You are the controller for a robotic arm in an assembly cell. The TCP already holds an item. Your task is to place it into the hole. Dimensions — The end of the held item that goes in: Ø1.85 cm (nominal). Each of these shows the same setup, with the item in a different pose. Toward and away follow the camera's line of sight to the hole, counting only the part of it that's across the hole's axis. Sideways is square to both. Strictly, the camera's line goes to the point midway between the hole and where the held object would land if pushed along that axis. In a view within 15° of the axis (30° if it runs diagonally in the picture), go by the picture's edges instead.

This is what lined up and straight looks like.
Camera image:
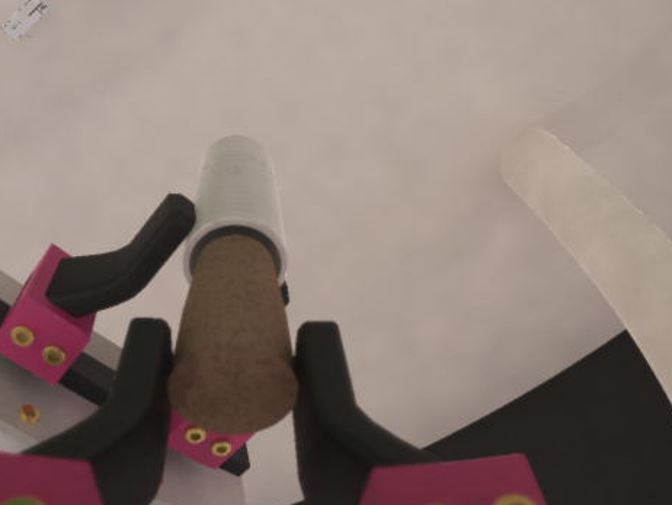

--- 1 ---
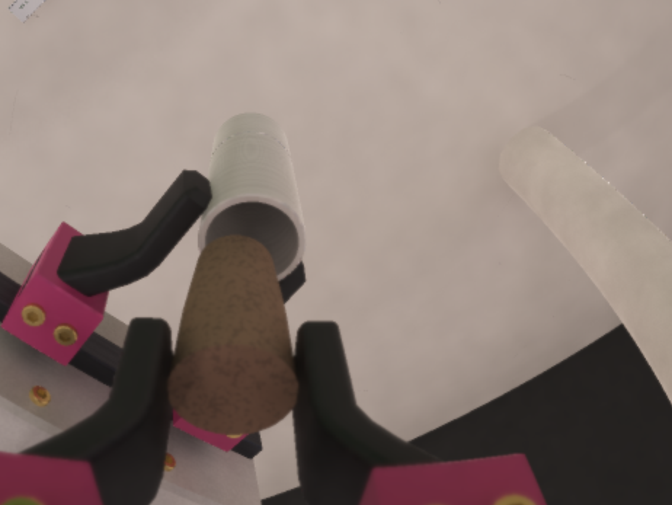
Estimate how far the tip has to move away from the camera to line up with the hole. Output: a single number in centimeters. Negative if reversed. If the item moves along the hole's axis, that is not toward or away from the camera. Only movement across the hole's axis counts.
-0.50

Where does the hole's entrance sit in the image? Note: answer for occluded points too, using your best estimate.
(251, 243)

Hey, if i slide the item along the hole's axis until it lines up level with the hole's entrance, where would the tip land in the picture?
(235, 264)

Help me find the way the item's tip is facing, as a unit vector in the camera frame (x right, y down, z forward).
[0.03, -0.49, 0.87]

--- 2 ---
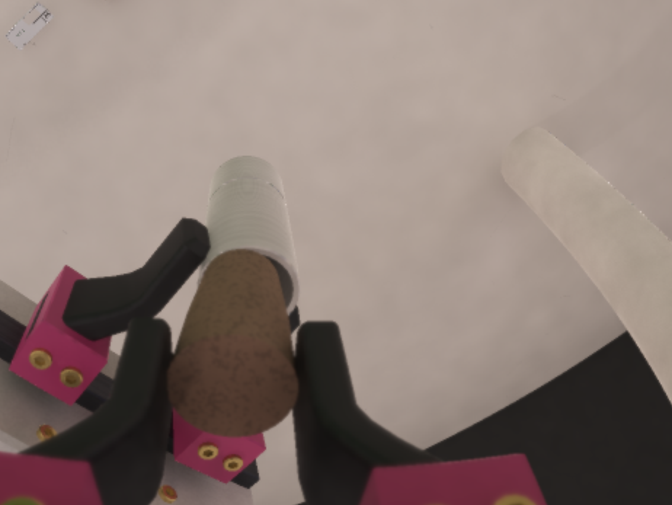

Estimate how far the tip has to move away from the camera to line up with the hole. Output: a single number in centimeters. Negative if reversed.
0.28

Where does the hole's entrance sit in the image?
(248, 291)

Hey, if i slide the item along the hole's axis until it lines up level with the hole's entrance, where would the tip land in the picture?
(241, 280)

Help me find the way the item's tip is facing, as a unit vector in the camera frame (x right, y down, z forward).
[0.07, -0.38, 0.92]

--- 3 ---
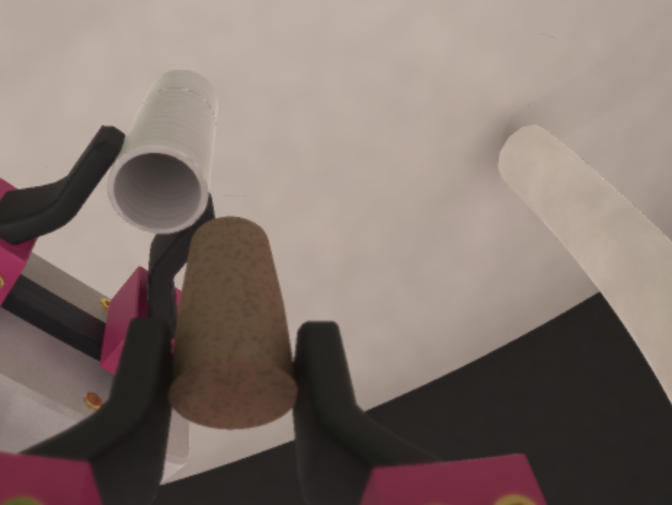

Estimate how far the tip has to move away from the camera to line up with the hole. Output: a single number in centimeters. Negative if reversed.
-0.29

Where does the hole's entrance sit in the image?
(156, 192)

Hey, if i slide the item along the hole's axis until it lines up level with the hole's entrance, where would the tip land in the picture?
(230, 214)

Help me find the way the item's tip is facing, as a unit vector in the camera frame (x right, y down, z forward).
[-0.01, -0.64, 0.77]

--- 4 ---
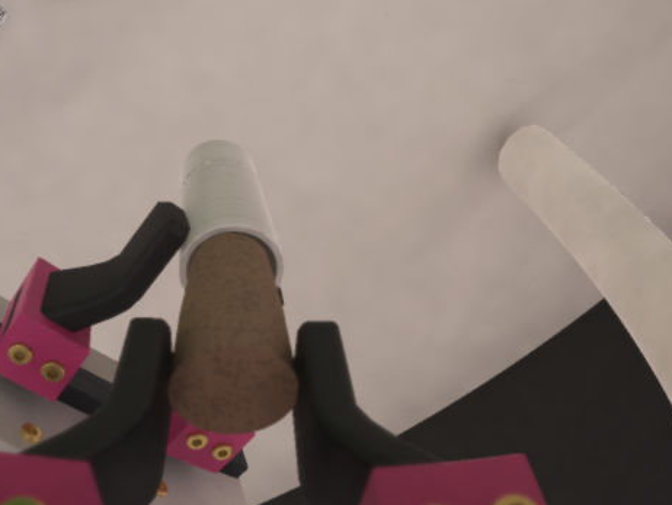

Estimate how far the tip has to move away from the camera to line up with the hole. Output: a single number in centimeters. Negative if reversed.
0.20

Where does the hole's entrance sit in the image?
(231, 272)

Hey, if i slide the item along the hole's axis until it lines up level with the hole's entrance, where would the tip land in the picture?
(230, 264)

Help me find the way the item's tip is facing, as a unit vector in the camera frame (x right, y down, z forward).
[0.00, -0.50, 0.86]

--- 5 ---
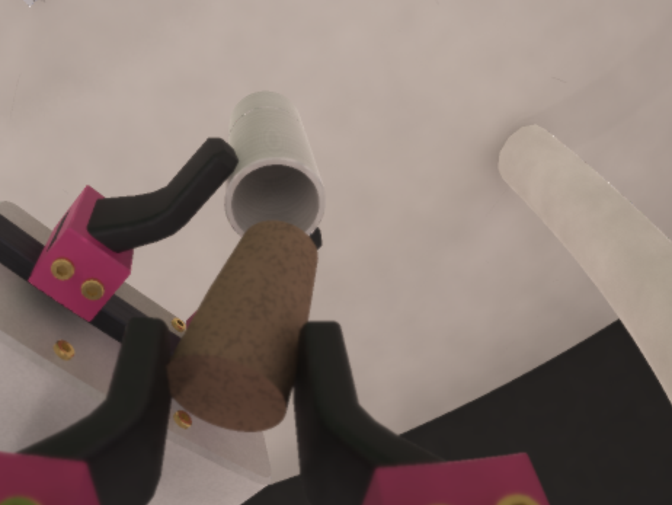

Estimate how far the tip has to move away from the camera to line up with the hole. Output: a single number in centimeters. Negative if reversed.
-0.39

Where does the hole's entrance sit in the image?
(275, 205)

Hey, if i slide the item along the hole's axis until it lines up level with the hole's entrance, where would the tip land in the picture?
(275, 221)

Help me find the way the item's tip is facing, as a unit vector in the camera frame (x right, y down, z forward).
[0.31, -0.61, 0.73]

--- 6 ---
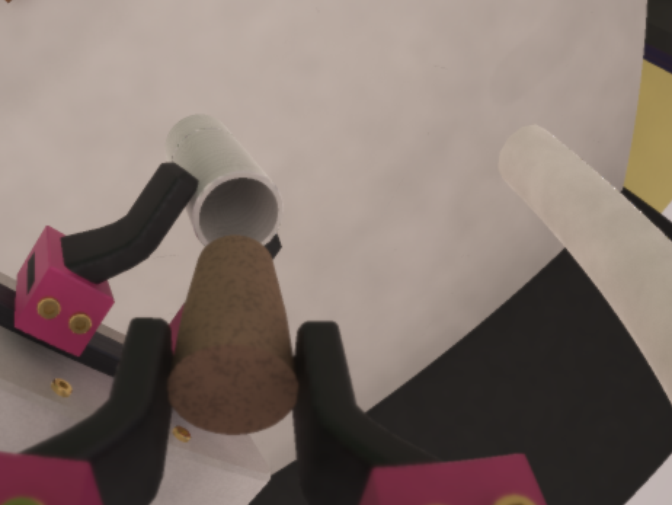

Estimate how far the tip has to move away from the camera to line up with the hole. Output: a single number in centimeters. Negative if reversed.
-0.07

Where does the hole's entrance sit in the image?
(239, 216)

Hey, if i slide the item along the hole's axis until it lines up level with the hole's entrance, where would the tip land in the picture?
(217, 230)

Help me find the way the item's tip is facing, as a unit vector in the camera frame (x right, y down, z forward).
[0.03, -0.49, 0.87]

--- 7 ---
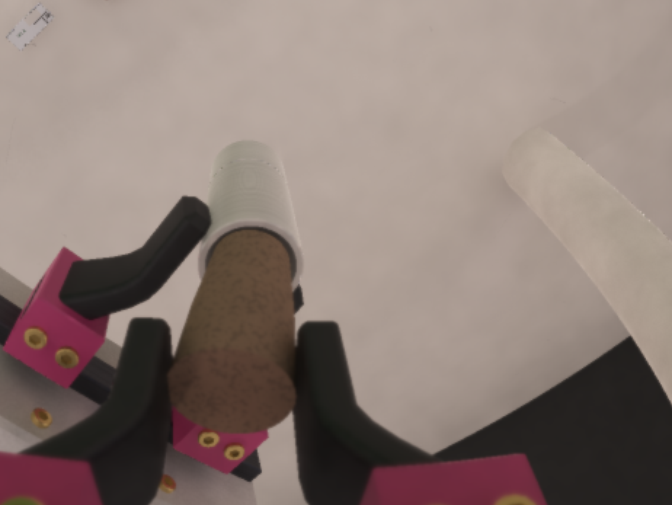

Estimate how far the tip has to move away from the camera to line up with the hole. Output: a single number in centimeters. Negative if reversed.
0.17

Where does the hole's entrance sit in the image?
(250, 267)

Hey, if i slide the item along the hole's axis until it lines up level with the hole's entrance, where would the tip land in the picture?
(250, 260)

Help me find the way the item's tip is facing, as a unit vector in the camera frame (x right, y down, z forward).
[0.13, -0.53, 0.84]
